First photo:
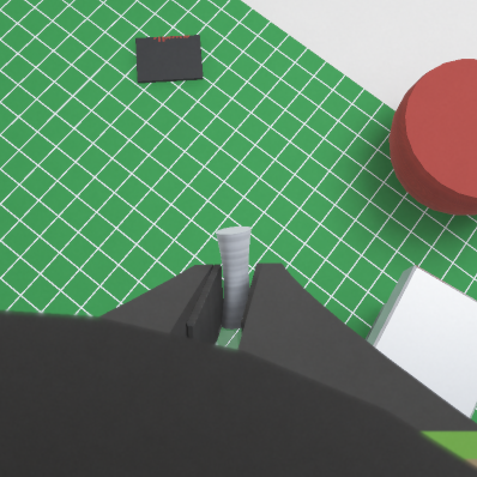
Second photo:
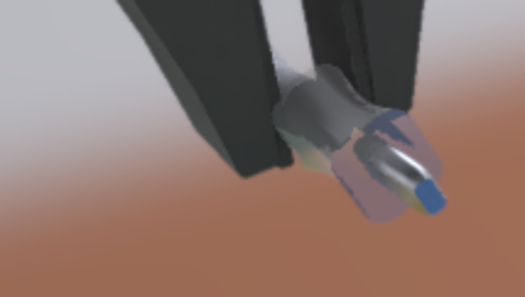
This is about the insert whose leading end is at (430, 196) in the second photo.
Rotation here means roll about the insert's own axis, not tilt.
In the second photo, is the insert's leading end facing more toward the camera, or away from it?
Toward

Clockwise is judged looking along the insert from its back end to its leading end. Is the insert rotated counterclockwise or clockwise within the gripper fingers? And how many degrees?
18.4° clockwise

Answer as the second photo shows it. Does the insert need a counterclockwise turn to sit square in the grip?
No
